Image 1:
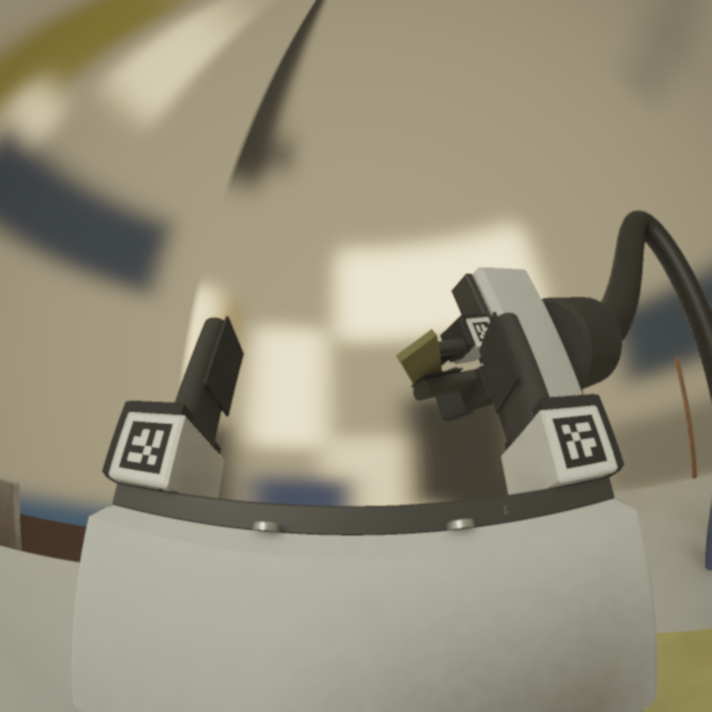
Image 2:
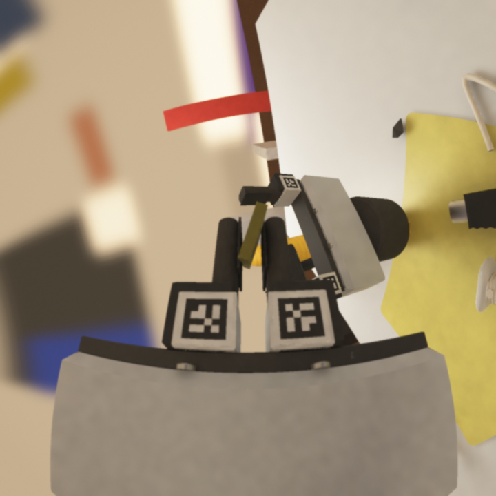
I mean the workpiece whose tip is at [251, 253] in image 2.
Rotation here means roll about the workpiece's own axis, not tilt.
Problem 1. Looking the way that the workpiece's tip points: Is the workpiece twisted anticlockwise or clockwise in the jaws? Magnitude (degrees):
Clockwise, 18.8°
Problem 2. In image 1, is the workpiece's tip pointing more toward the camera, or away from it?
Toward
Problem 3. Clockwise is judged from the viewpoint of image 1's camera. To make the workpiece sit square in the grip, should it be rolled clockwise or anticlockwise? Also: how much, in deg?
Clockwise, 18.8°
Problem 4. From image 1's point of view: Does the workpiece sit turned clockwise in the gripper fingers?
No
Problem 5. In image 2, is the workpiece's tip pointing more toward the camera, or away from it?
Away
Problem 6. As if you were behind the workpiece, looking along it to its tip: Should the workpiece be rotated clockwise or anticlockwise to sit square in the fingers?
Anticlockwise
